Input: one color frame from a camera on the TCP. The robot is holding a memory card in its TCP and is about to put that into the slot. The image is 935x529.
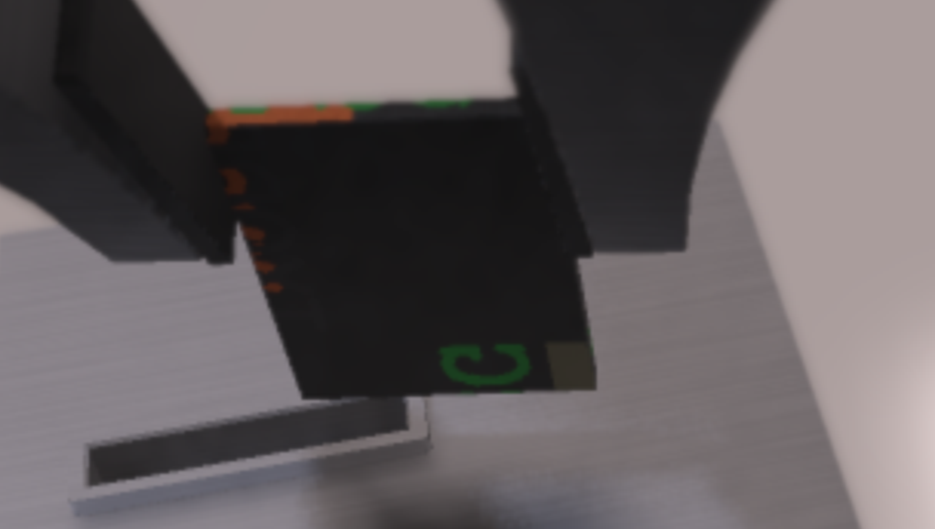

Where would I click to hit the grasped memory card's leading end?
x=450, y=386
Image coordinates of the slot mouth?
x=248, y=436
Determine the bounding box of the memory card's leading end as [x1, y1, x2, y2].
[303, 371, 597, 401]
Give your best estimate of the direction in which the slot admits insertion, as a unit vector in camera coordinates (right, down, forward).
[0.03, 0.73, 0.69]
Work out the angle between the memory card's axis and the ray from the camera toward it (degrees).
38.4 deg
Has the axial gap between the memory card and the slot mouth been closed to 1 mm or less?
No
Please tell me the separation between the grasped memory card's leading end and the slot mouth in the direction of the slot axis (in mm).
5.3 mm
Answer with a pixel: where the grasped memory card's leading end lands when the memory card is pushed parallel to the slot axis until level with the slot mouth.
x=458, y=430
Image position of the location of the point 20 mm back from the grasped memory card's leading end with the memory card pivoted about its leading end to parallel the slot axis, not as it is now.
x=415, y=200
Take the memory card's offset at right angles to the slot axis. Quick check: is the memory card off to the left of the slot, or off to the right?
It's off to the right.
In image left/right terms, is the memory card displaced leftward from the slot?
No
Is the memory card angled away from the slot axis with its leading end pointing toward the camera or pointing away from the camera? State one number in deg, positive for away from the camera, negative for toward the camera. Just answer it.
6.6
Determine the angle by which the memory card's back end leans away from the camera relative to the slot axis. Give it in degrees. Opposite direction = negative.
-6.6
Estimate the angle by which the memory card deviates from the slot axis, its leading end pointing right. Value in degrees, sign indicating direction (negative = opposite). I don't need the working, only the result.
3.2
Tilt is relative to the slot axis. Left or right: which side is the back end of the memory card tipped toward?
Left
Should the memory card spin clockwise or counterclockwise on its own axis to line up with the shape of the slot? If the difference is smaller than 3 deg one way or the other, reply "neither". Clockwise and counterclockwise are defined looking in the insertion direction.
Counterclockwise
